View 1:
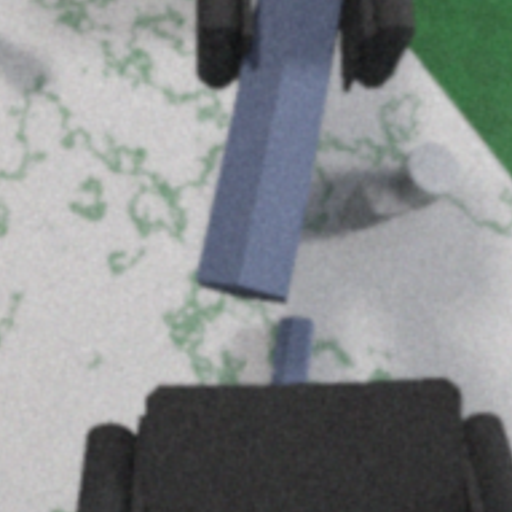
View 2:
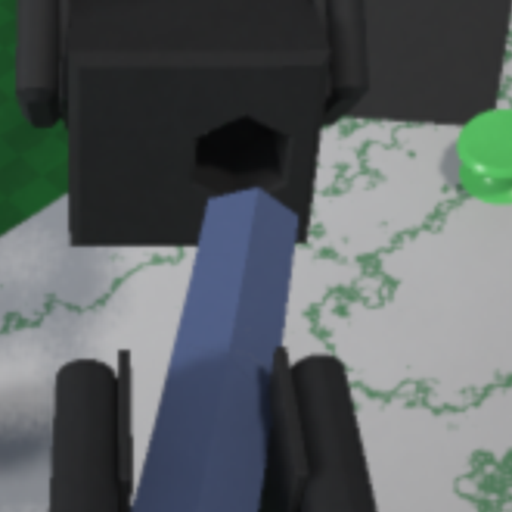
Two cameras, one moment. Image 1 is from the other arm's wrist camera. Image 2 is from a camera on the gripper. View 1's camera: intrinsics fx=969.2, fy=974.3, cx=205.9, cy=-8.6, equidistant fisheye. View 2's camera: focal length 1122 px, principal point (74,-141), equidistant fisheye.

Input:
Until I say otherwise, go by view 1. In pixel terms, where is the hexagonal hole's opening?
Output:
(241,385)
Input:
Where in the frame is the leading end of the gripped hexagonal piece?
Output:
(241,292)
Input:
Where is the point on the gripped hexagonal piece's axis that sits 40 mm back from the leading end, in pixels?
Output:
(297,18)
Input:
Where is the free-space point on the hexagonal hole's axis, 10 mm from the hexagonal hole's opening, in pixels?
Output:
(241,308)
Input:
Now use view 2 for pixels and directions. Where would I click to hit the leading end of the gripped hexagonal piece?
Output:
(248,228)
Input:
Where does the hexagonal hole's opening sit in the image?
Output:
(241,162)
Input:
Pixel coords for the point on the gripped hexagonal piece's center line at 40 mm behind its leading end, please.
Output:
(204,459)
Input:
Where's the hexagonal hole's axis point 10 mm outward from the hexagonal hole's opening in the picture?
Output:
(249,205)
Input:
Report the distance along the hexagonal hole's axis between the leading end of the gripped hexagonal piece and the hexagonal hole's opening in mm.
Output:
12.3 mm
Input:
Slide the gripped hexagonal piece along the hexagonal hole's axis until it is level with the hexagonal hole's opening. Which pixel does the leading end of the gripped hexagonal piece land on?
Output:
(239,174)
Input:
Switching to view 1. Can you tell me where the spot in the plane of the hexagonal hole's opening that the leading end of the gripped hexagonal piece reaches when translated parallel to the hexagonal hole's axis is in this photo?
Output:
(242,385)
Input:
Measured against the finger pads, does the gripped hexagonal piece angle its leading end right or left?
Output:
left
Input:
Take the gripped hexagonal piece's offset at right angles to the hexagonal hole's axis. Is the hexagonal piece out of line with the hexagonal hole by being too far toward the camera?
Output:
No
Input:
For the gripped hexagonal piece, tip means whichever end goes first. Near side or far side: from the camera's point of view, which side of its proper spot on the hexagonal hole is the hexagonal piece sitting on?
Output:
Far side
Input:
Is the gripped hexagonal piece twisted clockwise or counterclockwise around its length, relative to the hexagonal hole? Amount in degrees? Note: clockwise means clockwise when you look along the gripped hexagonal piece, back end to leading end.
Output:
clockwise, 6 degrees
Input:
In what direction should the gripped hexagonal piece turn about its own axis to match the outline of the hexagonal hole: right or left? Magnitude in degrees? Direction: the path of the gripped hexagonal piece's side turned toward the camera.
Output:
right, 6 degrees
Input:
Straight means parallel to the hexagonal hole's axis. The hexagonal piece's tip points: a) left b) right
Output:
a
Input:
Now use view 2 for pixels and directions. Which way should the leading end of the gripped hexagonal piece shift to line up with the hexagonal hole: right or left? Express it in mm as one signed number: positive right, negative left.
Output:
0.6
